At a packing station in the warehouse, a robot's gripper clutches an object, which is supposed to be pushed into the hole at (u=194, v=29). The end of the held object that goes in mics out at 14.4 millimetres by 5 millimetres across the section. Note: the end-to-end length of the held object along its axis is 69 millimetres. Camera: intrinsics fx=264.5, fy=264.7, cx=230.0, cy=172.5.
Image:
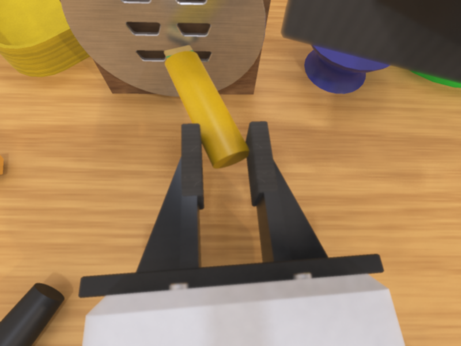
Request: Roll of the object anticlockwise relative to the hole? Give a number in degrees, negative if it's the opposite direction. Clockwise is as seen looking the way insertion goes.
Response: -3
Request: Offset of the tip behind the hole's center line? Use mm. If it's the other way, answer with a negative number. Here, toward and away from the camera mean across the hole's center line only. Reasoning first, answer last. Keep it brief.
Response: Tip at (177, 51), hole at (194, 29)
Gap along the axis ≈ 3.8 mm
Pushed straight in, it lands at (177, 46)
Its miss has a component of 18.8 px away from the viewer
Scale that way ≈ 1.64 px/mm
Offset = 18.8 / 1.64 = 11.5 mm
Answer: 11.5
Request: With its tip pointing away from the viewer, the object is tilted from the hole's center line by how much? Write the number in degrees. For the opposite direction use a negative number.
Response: 6
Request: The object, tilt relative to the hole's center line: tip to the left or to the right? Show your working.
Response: Tip at (177, 51)
50 mm back along its center line: (214, 125)
If it were straight, that would be at (171, 134)
The difference has a component of 42.2 px to the right
At about 2.23 px/mm, that's 42.2 / 2.23 = 18.9 mm
Its rear end leans asin(18.9 / 50) = 22° that way, so its tip points to the left
Answer: Left
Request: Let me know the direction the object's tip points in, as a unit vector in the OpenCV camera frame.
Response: [-0.41, -0.83, 0.37]
